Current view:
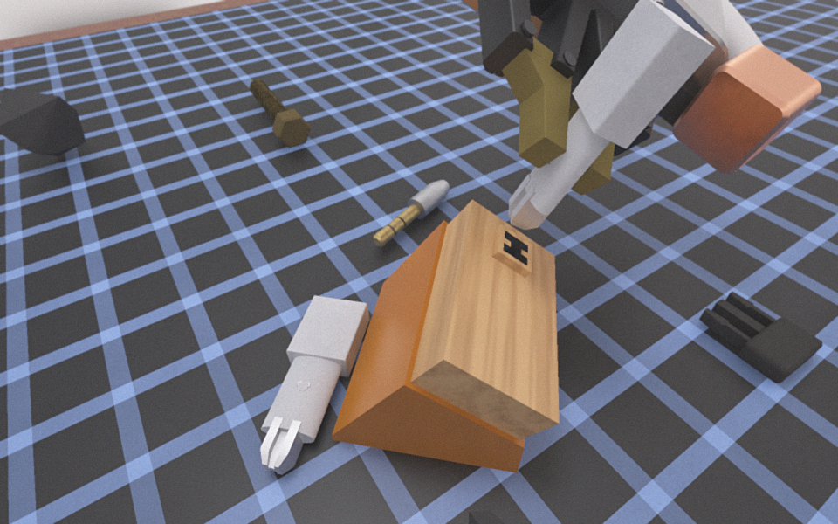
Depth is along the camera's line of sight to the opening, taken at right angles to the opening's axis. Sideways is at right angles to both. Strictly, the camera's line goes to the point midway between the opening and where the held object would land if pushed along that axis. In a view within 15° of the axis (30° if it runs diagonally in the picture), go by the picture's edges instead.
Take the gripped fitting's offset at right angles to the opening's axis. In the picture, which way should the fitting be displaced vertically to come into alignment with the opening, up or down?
Down

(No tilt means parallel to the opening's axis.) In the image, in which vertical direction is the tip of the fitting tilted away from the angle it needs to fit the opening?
Down

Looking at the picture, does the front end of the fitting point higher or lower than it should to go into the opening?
lower

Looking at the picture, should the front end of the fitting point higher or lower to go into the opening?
higher

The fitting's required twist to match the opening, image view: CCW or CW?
CW

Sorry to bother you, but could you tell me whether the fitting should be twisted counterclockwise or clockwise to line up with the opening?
Clockwise

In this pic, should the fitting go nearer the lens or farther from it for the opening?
Farther

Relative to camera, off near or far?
Near

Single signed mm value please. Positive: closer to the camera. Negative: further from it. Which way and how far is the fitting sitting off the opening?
1.8
